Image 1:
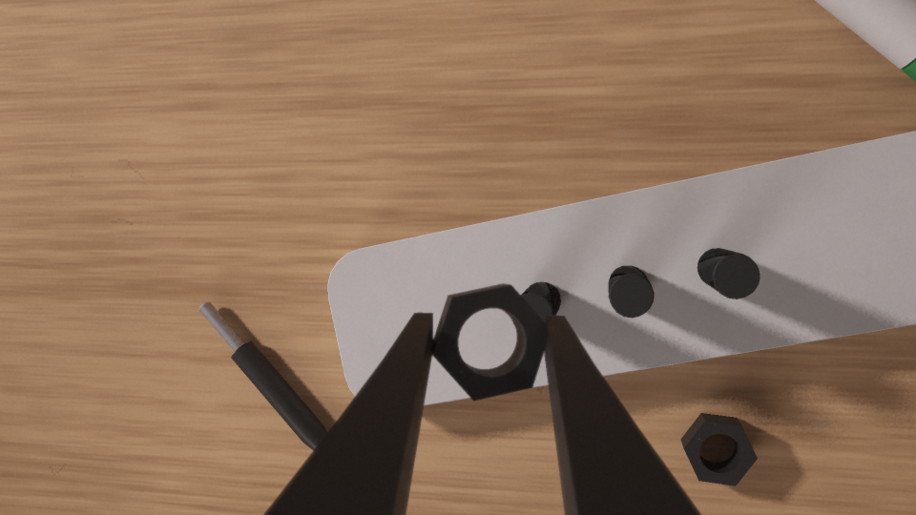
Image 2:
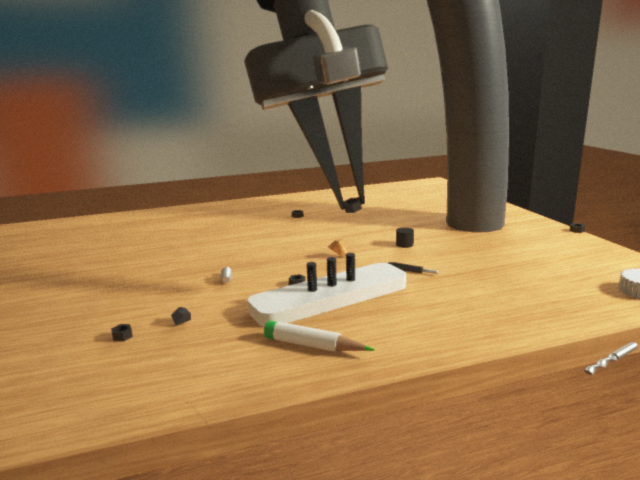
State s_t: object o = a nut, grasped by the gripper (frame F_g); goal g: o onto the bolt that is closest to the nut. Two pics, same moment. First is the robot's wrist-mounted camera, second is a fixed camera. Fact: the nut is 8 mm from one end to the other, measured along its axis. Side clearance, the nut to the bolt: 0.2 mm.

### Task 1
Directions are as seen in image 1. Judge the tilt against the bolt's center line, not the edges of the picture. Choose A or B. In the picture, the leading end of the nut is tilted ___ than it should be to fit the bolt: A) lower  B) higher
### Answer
A
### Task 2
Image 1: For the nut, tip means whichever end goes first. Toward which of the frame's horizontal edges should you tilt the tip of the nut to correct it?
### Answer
Toward the top edge
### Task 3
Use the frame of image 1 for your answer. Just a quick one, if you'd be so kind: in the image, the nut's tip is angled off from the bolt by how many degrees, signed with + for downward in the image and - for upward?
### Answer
+4.0°
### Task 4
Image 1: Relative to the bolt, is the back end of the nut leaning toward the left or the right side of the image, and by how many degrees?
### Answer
Toward the right side, 16.6 degrees
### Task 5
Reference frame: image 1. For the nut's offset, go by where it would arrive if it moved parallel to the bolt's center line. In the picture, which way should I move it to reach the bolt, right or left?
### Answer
right
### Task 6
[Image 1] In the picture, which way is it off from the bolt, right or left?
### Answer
left
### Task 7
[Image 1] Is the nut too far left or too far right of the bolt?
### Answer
left
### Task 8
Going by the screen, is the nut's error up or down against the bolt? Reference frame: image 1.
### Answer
The error is up on the screen.
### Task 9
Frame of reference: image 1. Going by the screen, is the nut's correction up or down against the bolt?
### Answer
The correction is down on the screen.
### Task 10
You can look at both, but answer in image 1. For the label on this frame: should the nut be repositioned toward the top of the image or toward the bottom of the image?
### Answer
Bottom
